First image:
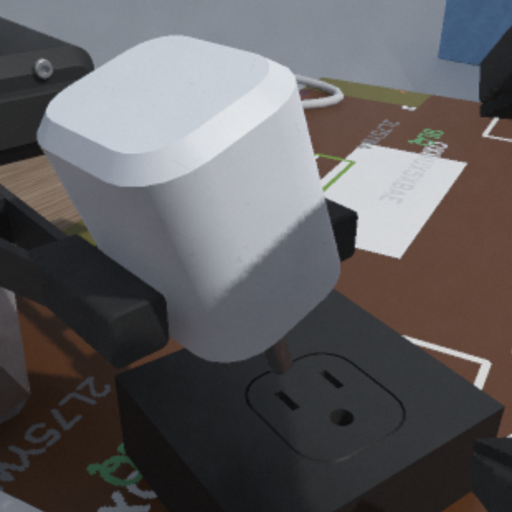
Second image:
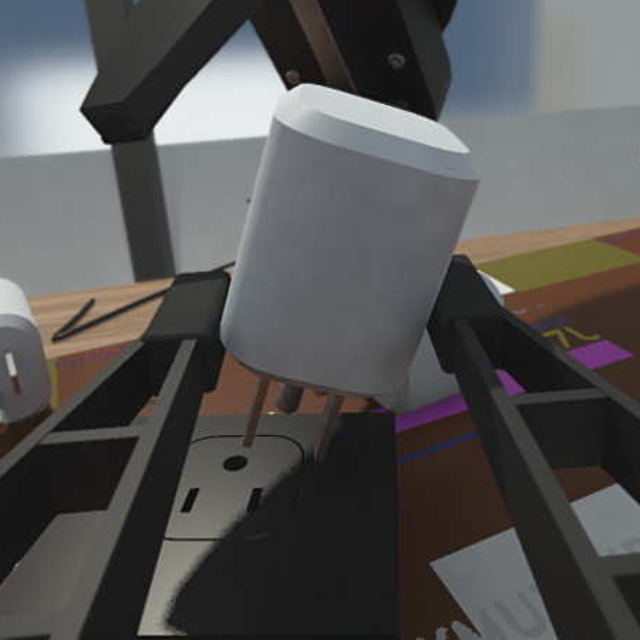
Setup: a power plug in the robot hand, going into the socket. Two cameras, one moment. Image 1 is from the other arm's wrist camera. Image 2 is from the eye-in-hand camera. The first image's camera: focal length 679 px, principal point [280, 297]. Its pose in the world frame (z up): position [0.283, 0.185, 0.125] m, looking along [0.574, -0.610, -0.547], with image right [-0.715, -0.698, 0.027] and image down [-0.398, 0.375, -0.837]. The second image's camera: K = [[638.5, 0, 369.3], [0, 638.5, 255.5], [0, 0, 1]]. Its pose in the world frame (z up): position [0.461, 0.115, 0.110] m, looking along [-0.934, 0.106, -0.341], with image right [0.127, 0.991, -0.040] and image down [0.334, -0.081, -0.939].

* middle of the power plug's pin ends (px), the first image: [262, 353]
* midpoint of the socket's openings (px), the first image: [324, 402]
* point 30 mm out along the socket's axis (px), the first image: [333, 286]
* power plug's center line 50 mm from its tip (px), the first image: [176, 143]
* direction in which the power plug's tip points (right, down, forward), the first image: [0.24, 0.69, 0.69]
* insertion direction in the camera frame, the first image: [-0.03, 0.84, 0.55]
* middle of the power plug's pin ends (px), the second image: [284, 426]
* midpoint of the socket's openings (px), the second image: [228, 482]
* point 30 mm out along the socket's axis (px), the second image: [209, 349]
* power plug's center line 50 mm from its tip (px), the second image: [362, 172]
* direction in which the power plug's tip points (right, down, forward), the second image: [-0.29, 0.90, 0.33]
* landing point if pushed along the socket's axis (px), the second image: [291, 498]
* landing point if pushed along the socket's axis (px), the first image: [261, 414]
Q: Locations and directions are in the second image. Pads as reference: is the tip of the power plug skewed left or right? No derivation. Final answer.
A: left
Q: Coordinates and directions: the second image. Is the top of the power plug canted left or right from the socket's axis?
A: right
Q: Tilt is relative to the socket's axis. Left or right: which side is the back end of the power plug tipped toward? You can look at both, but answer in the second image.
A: Right
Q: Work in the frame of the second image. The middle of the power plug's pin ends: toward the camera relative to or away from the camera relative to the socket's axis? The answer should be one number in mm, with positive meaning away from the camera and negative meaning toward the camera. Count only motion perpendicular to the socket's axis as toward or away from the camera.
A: -8.3
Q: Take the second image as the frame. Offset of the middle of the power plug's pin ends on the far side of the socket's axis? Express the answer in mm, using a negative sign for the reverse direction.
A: -8.3
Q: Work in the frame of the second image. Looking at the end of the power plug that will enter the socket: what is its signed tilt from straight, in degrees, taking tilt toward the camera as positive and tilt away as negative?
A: -5.1°
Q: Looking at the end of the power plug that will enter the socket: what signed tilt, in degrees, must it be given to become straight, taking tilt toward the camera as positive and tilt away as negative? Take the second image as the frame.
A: 5.1°
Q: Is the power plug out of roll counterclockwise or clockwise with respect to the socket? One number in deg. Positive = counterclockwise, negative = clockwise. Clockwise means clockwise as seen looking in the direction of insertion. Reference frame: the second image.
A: +6.7
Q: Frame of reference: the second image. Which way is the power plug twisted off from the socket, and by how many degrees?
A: Counterclockwise, 6.7°
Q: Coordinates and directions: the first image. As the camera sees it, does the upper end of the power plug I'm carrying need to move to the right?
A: Yes
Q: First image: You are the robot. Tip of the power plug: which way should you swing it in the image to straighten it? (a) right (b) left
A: b
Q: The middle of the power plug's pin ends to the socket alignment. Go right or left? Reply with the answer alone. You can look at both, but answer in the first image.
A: right
